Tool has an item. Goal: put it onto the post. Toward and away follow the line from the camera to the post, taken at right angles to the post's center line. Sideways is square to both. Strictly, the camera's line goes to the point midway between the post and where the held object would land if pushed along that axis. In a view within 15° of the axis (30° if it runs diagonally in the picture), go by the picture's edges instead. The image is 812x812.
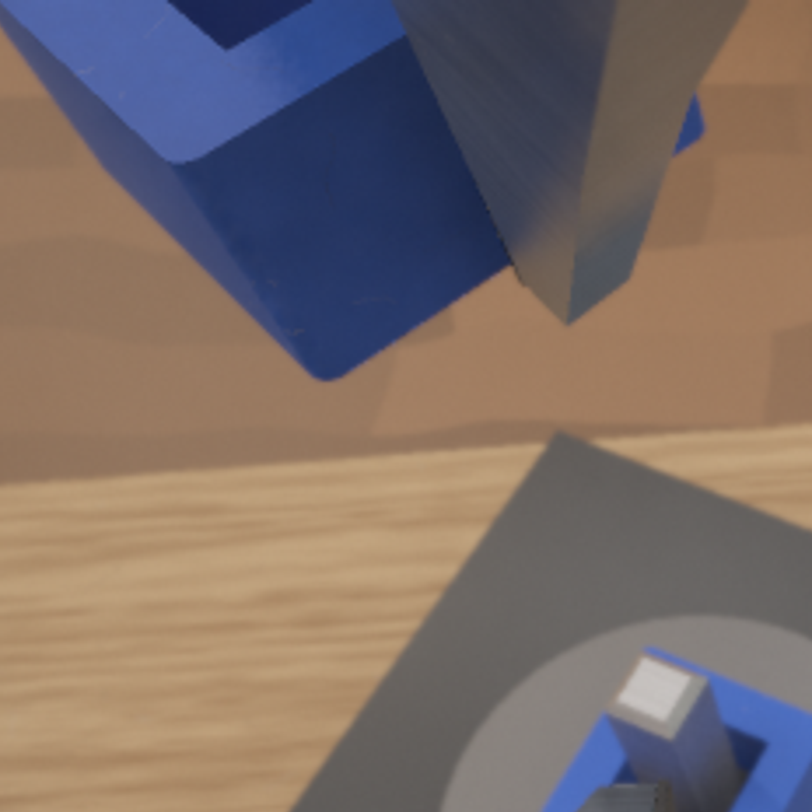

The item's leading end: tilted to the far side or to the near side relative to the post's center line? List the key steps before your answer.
If it were straight, the item would be seen about 52° from end-on
It's seen about 58° from end-on
Its tail end leans 58 - 52 = 6° to the far side, so its leading end points to the near side
=> Near side
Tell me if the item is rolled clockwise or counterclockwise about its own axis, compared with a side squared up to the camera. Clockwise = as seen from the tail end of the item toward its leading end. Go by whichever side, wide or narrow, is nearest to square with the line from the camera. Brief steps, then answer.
Across its leading end, its midline runs from (205, 272) to (580, 37)
Square to the camera, that would run from (182, 236) to (609, 67)
So it's rolled about 16° counterclockwise
=> Counterclockwise
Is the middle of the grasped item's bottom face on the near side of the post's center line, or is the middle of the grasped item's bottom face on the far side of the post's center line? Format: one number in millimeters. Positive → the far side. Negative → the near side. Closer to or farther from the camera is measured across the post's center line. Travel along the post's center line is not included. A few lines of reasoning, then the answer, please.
Leading end at (400, 150), post at (654, 688)
Gap along the axis ≈ 86.7 mm
Pushed straight on, it lands at (642, 709)
Its miss has a component of 14.7 px to the near side
Scale that way ≈ 6.54 px/mm
Offset = 14.7 / 6.54 = 2.2 mm
=> -2.2
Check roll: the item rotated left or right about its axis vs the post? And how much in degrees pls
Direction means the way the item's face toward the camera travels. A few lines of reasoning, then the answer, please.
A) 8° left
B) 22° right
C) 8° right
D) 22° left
Across its leading end, its midline runs from (205, 272) to (580, 37)
Matched to the post, that would run from (263, 305) to (521, 12)
So it's rolled about 22° left
=> D
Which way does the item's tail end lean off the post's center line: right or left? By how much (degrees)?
3° left
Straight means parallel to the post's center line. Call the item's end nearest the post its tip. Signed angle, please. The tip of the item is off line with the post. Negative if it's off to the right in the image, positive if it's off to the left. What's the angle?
-3°
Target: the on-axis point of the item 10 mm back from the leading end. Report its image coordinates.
(332, 12)
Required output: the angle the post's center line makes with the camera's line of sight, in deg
31
